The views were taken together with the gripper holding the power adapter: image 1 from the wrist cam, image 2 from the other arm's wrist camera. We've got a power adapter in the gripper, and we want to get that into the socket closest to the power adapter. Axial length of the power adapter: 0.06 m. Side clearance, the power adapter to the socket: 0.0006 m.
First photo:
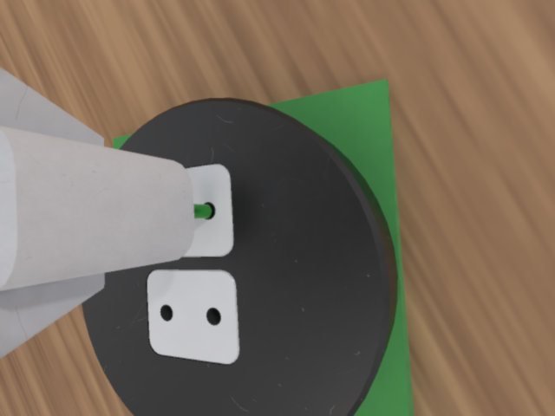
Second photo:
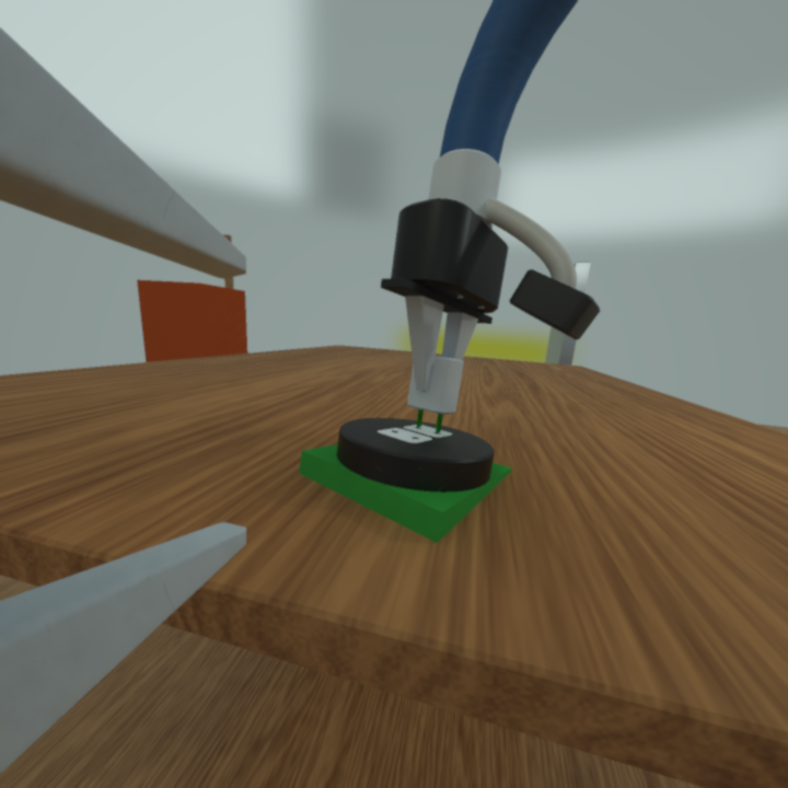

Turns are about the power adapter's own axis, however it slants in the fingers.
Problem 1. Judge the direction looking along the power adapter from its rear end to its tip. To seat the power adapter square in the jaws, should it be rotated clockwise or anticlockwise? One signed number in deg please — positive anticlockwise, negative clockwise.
-4

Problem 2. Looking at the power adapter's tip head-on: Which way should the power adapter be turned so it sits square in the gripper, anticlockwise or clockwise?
Anticlockwise

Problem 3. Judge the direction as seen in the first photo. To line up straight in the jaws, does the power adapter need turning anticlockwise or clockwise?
Clockwise
